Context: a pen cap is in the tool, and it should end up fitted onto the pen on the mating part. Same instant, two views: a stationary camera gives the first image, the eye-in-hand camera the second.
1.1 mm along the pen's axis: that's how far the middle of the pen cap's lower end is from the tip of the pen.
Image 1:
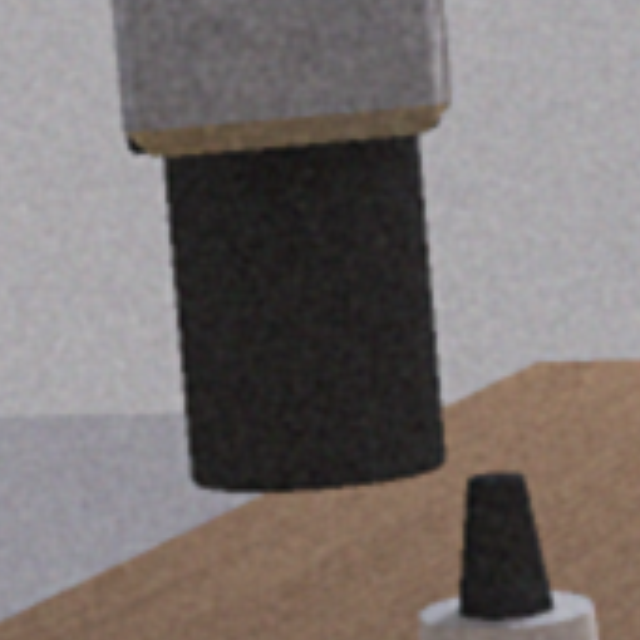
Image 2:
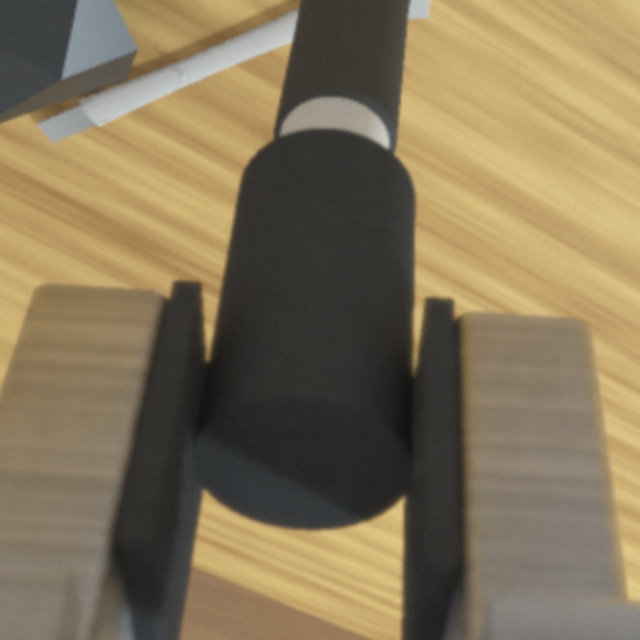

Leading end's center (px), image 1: [318, 473]
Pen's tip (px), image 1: [495, 477]
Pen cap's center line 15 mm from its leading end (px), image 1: [300, 255]
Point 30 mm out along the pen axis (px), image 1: [460, 37]
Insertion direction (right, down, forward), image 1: [0.09, 0.99, 0.10]
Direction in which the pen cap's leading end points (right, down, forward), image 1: [0.09, 0.99, 0.06]
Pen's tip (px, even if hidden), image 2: [314, 274]
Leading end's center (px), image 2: [327, 197]
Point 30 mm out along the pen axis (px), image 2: [279, 510]
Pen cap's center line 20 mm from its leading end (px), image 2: [313, 347]
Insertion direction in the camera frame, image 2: [0.09, -0.71, 0.69]
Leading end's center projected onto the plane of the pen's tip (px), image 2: [328, 190]
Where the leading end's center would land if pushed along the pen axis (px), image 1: [320, 489]
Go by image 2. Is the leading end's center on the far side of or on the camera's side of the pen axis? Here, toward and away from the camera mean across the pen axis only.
Camera's side
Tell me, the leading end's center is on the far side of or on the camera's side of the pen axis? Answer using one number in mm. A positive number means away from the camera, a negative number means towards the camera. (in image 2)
-12
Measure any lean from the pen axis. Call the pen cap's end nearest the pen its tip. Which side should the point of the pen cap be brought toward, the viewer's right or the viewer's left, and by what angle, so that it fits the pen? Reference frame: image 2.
The viewer's right, 2.1°
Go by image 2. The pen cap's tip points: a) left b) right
a
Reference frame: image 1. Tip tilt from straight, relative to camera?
2.1° toward the camera.
